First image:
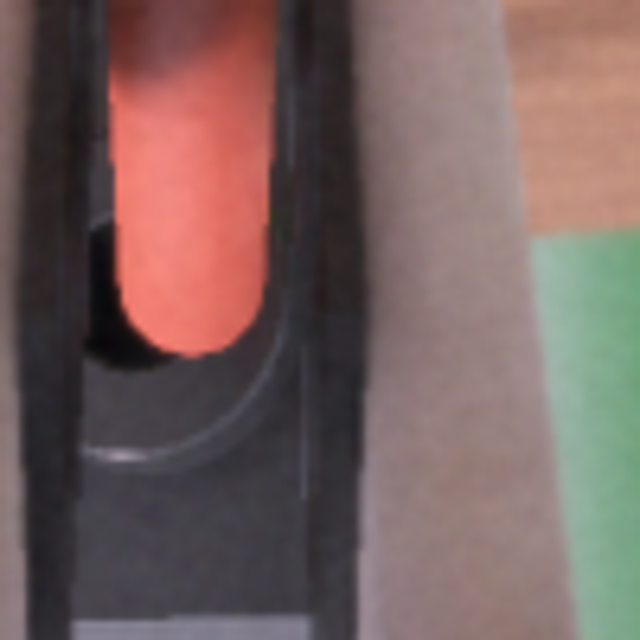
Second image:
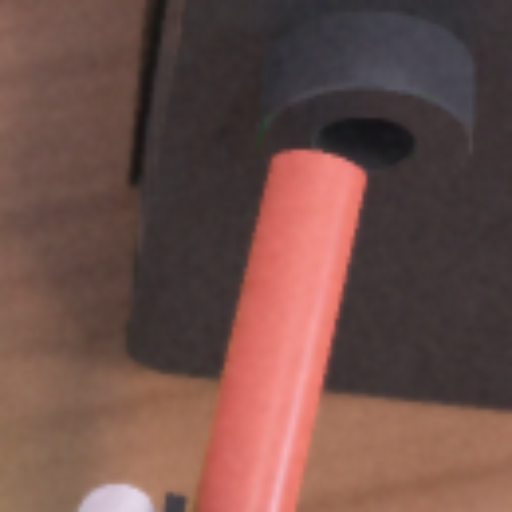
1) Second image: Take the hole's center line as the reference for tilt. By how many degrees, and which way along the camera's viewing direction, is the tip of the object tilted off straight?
9° toward the camera
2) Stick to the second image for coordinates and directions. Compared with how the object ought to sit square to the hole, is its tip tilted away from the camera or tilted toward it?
Toward it
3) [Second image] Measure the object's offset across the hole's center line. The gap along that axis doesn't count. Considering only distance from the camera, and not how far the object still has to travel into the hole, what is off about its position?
It is too close to the camera
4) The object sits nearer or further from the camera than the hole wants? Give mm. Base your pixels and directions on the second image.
Nearer, 0.7 mm.
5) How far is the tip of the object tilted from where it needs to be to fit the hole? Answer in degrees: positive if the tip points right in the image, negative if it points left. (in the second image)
+9°
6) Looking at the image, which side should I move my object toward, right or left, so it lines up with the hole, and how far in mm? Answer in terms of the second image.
Right, 3.8 mm
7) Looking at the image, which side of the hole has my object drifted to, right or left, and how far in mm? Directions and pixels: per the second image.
Left, 3.8 mm
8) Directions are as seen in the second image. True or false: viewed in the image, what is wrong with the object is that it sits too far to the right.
False
